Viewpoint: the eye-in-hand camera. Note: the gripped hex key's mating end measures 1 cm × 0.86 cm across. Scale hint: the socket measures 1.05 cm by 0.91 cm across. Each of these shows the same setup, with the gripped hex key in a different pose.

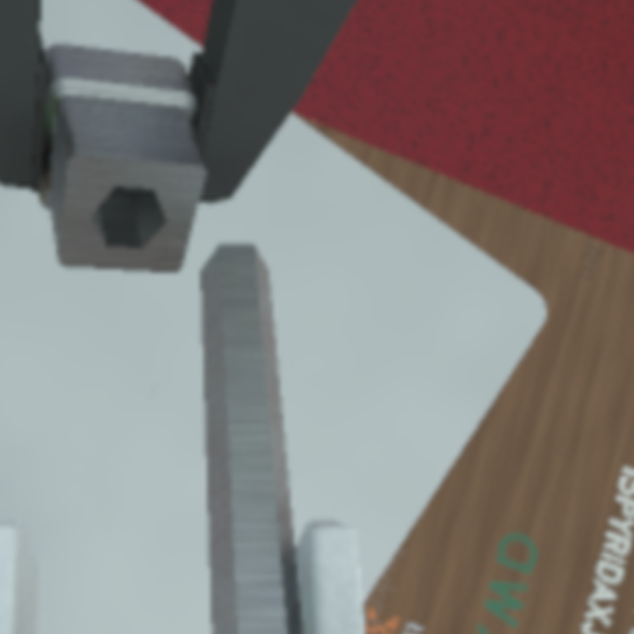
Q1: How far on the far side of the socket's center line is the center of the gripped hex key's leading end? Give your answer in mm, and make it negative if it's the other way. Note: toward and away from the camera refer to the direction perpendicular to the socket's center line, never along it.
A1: 12.3

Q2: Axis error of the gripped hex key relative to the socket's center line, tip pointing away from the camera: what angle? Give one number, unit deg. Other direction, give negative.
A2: 3

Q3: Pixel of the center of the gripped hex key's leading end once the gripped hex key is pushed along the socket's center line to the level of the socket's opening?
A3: (233, 263)

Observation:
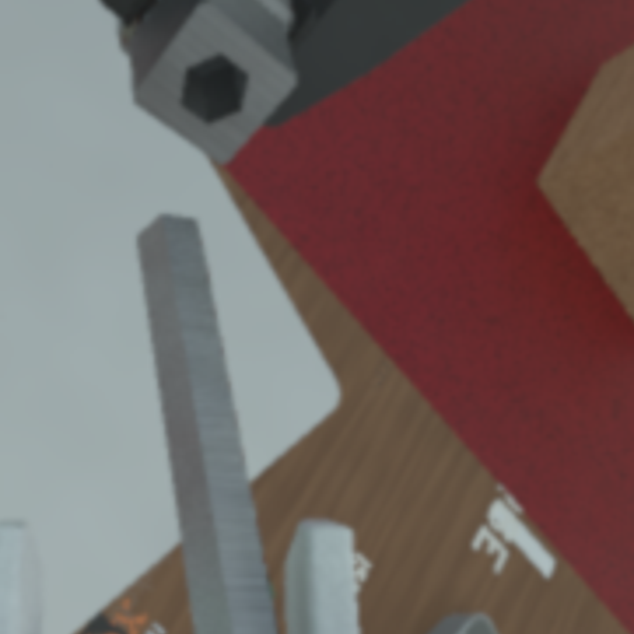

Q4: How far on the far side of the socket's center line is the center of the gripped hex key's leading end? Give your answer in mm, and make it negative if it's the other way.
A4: 6.6

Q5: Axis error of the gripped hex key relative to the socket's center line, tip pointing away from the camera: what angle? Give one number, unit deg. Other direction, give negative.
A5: -3

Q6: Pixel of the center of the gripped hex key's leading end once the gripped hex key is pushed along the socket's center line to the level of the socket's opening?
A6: (161, 142)
